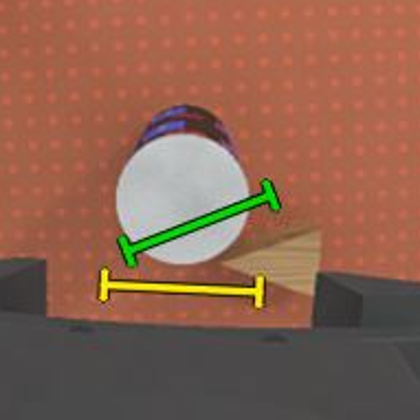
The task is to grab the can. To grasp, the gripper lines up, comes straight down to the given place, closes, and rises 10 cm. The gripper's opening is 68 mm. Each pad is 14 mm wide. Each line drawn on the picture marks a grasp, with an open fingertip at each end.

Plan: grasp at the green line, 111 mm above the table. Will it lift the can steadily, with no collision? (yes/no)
yes
